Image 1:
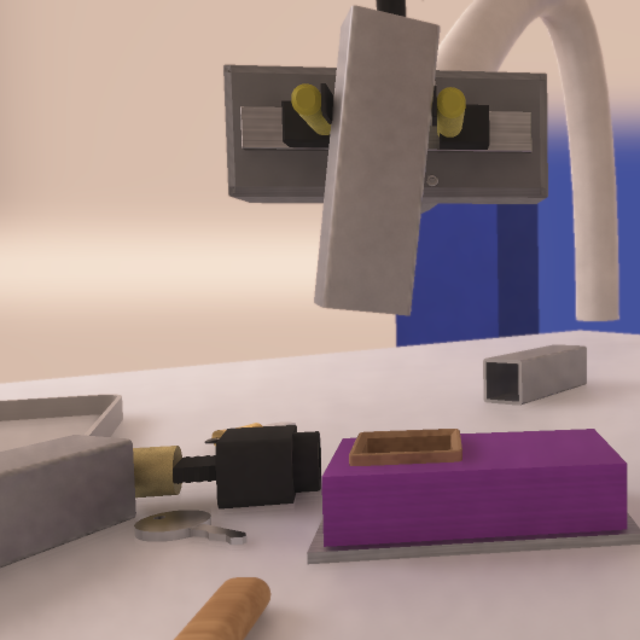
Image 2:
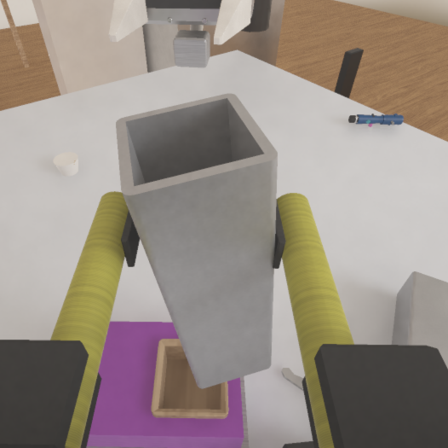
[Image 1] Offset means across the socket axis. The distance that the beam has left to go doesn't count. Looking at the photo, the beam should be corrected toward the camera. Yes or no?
Yes
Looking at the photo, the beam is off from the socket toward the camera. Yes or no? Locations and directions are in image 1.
No
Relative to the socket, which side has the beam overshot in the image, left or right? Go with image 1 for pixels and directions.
Left
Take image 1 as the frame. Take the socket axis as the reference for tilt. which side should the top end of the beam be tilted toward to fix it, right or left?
left
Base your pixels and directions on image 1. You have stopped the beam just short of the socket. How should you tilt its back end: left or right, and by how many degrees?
Left, 7.1°
